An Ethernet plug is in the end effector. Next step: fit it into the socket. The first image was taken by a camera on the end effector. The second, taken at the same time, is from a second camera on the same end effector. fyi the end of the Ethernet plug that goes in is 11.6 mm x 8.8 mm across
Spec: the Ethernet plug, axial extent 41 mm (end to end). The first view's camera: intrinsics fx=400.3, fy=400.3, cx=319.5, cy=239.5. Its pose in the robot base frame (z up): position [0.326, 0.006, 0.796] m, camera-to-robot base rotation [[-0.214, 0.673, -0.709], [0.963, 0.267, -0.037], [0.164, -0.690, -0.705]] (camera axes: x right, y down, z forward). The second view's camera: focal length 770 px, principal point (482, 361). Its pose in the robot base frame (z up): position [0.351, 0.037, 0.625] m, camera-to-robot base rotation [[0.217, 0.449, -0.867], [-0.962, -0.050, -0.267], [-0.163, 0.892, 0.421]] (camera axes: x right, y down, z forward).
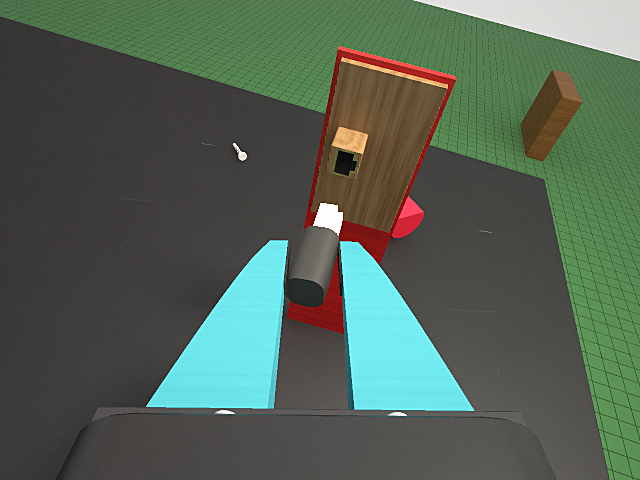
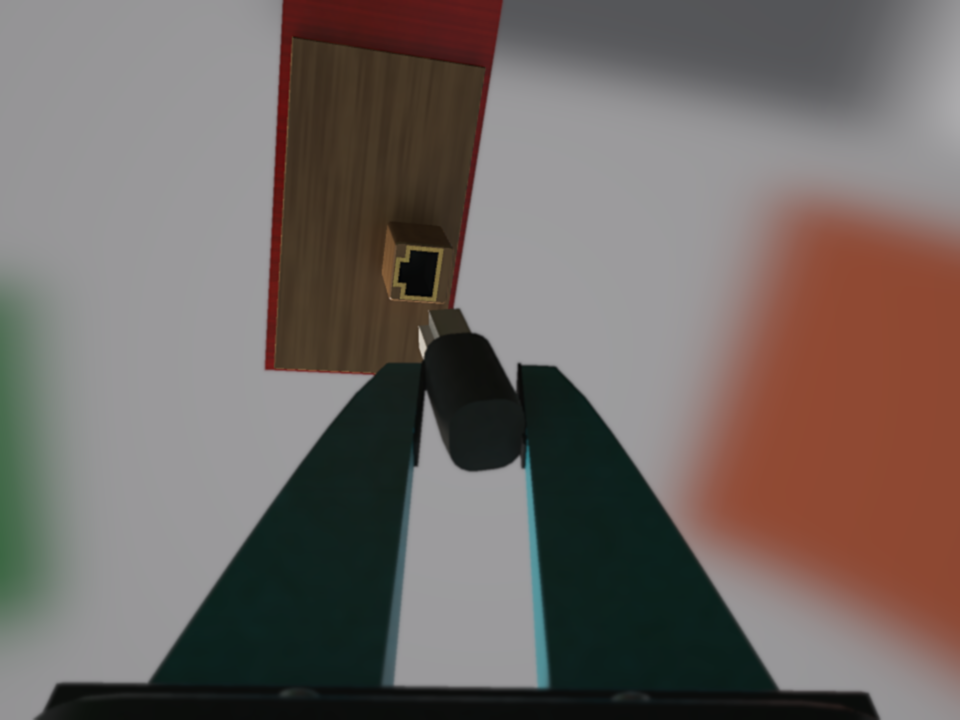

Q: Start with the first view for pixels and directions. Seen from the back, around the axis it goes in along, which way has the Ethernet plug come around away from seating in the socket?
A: Counterclockwise
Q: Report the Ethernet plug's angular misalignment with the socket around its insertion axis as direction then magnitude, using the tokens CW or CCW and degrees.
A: CCW 9
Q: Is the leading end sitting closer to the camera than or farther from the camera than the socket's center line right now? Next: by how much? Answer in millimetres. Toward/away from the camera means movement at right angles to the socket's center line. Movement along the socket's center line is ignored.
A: farther, 0.4 mm
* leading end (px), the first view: (329, 215)
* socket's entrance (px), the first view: (343, 163)
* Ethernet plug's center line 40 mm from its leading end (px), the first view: (305, 291)
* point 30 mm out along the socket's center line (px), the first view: (331, 202)
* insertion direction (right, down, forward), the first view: [0.21, -0.67, 0.71]
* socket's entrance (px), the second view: (421, 274)
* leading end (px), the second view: (444, 333)
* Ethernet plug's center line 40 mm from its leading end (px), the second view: (486, 434)
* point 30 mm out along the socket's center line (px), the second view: (441, 321)
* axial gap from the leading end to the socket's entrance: 37.6 mm
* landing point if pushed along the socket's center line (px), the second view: (418, 272)
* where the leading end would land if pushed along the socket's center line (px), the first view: (344, 164)
